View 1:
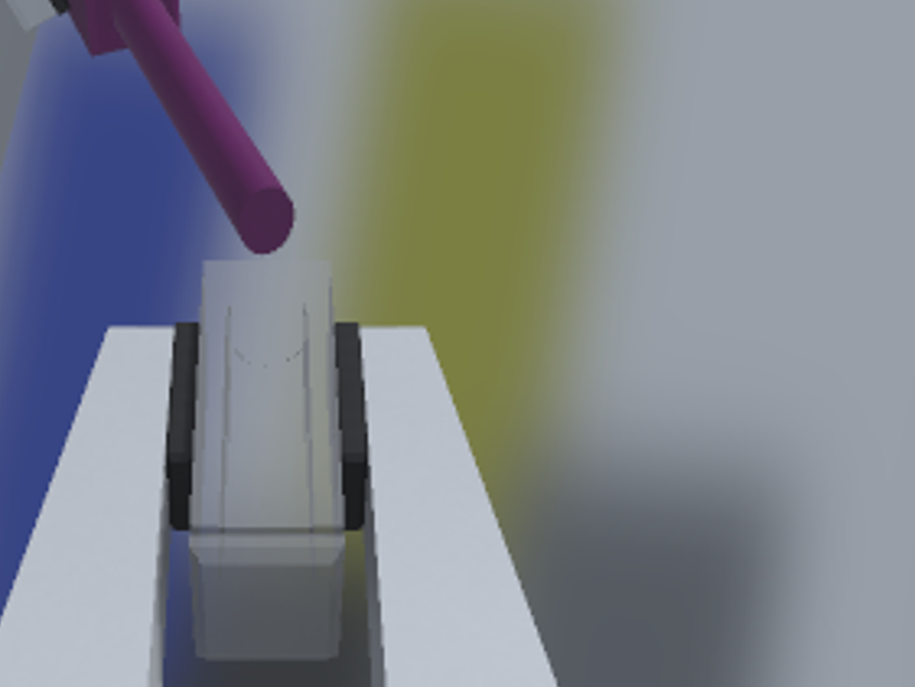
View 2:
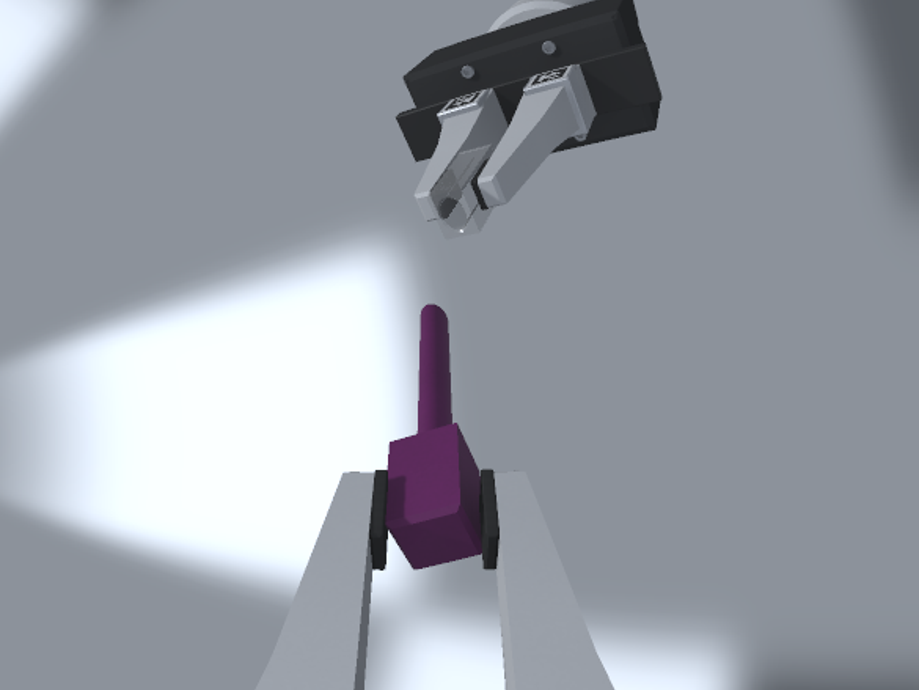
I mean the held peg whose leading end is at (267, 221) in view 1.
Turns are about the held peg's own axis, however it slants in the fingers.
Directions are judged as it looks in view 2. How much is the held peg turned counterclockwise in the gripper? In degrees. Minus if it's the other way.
+20.5
